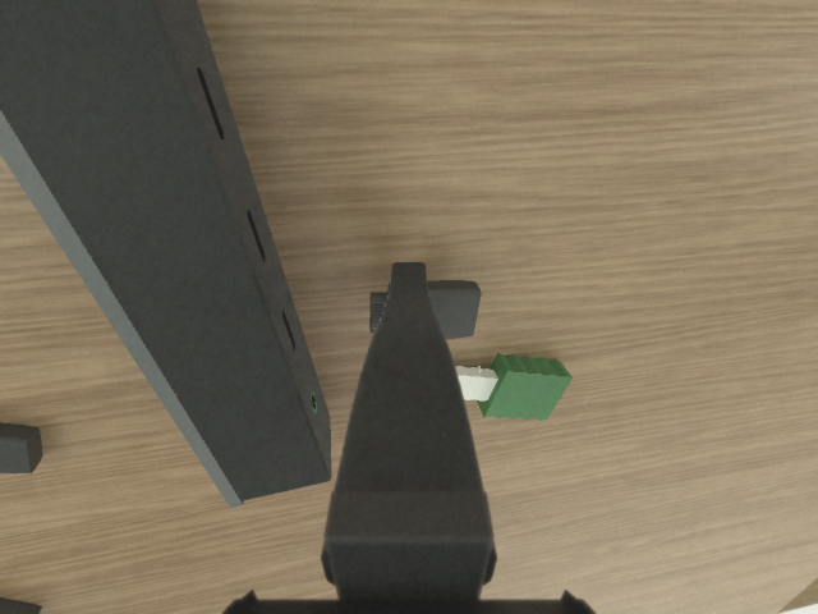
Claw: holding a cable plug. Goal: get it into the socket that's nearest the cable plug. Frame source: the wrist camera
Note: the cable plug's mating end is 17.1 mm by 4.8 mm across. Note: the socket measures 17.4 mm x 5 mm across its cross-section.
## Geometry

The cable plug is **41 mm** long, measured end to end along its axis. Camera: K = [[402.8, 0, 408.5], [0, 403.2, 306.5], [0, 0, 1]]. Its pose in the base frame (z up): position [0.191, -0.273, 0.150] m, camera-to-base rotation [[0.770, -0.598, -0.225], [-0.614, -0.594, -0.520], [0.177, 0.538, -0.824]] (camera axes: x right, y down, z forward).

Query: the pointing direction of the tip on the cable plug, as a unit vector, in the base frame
[-0.74, 0.68, 0.00]
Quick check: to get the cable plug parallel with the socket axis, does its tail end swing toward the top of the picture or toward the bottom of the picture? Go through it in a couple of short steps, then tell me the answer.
Tip at (370, 313)
30 mm back along its center line: (446, 310)
If it were straight, that would be at (446, 298)
The difference has a component of 11.2 px toward the bottom of the picture
At about 2.55 px/mm, that's 11.2 / 2.55 = 4.4 mm
Its tail end leans asin(4.4 / 30) = 8° that way, so its tip points toward the top of the picture
=> Up
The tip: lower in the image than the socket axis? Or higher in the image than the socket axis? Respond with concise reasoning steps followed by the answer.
Tip at (370, 313), socket at (289, 331)
Gap along the axis ≈ 30.7 mm
Pushed straight in, it lands at (289, 328)
Its miss has a component of 2.5 px toward the top of the picture
Scale that way ≈ 2.68 px/mm
Offset = 2.5 / 2.68 = 0.9 mm
=> Higher
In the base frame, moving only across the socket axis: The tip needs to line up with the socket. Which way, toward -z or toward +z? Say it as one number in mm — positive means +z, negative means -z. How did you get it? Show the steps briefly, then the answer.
Move toward the bottom of the picture ≈ 0.9 mm, along [-0.44, -0.70, 0.56]
Move away from the viewer ≈ -1.7 mm, along [-0.30, -0.47, -0.83]
z: 0.9 × 0.56 + -1.7 × -0.83 = 1.9 mm
=> +1.9
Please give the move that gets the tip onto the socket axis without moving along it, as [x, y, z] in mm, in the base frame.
[0.1, 0.2, 1.9]
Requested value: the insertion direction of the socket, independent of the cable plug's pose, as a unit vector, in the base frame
[-0.84, 0.54, 0.00]
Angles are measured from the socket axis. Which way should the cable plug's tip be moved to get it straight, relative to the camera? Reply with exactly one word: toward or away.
away
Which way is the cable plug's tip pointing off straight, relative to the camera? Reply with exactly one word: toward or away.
toward
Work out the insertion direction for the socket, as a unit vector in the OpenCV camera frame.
[-0.98, 0.19, -0.09]
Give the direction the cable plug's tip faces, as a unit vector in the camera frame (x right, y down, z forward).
[-0.98, 0.04, -0.19]
